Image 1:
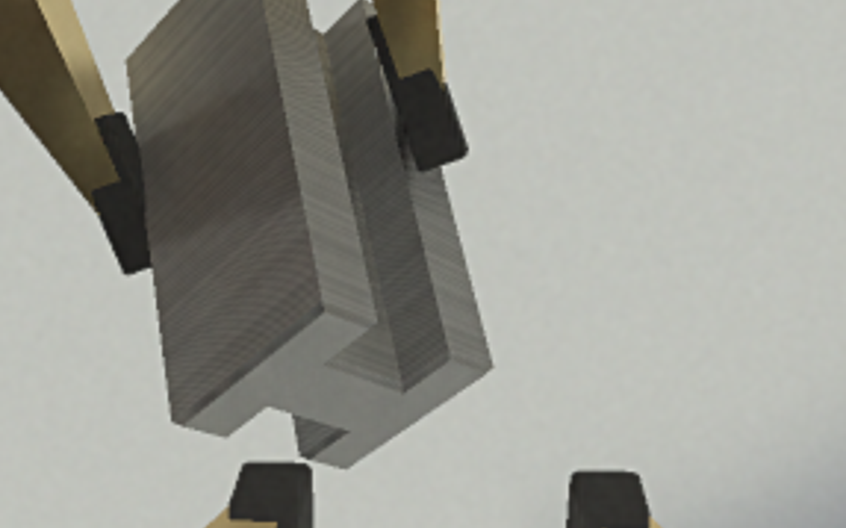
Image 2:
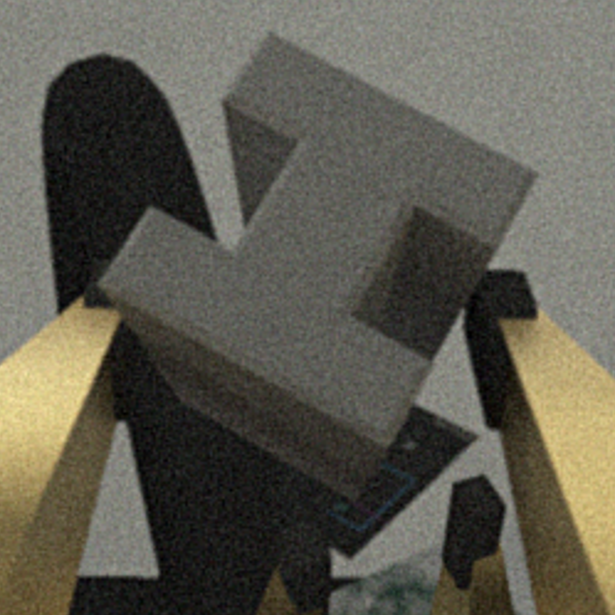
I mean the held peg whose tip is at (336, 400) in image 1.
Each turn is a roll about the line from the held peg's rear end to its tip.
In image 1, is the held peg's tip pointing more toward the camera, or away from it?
toward
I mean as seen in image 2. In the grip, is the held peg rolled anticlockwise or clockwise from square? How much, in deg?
clockwise, 29°
